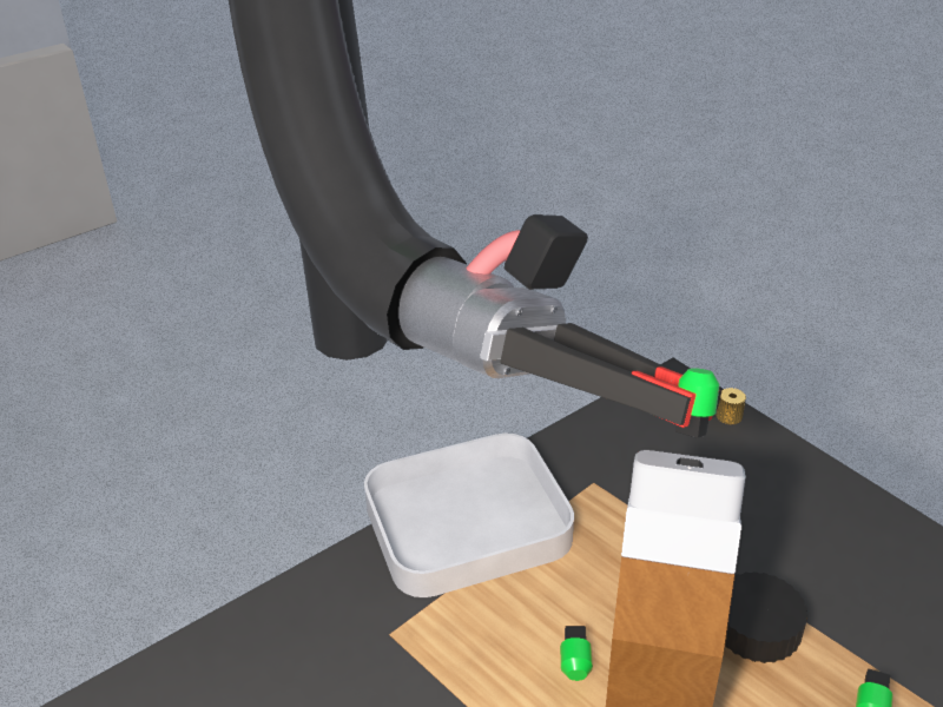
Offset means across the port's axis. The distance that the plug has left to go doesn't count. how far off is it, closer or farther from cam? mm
closer, 18 mm
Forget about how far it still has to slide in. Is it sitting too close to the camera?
Yes
